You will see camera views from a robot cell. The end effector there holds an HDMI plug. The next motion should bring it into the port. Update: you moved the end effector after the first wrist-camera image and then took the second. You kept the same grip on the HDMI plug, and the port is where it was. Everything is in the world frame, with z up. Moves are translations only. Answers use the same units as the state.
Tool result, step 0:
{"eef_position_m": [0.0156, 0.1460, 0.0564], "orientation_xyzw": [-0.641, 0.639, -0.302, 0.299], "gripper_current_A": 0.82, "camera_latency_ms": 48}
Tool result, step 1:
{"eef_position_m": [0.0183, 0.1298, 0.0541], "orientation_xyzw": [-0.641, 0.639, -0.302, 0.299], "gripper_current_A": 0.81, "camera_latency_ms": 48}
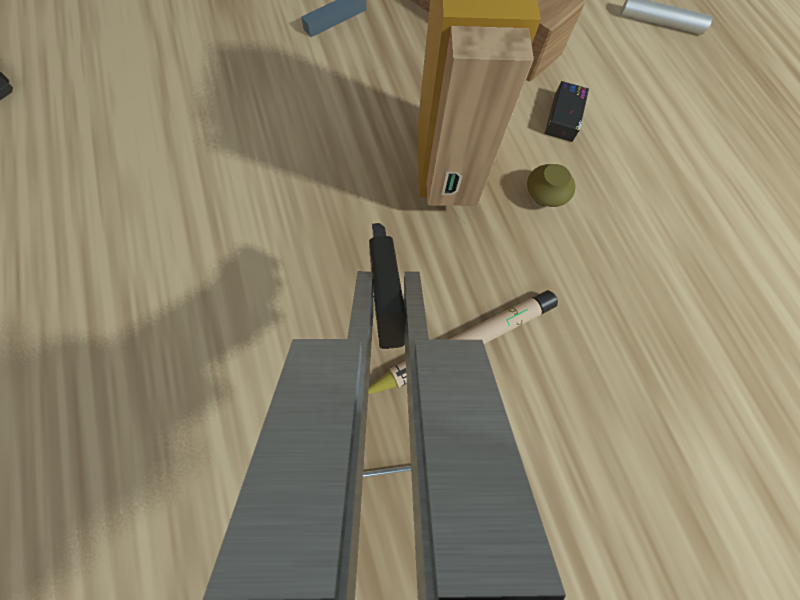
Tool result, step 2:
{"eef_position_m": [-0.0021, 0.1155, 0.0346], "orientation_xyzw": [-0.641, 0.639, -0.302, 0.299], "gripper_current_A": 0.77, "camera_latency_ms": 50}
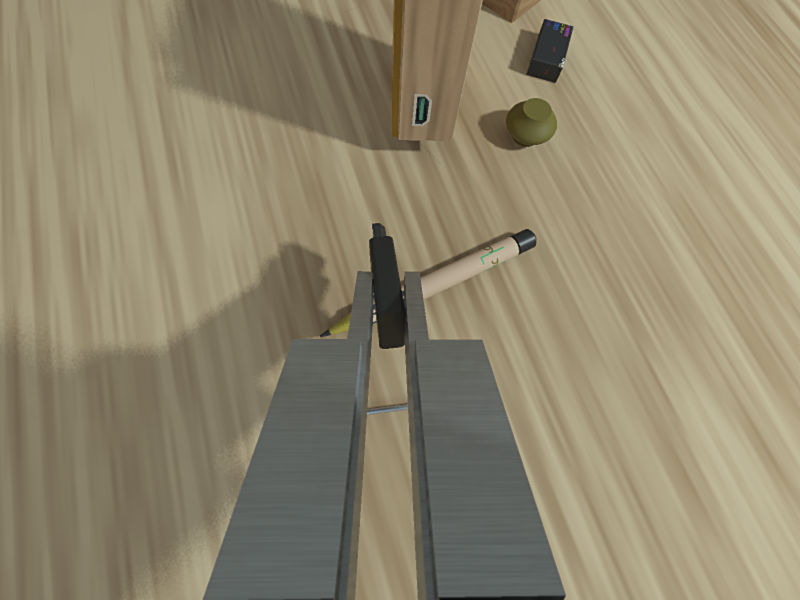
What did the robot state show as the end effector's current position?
[-0.0021, 0.1155, 0.0346]
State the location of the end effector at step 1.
[0.0183, 0.1298, 0.0541]
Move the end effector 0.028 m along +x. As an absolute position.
[0.0259, 0.1155, 0.0346]
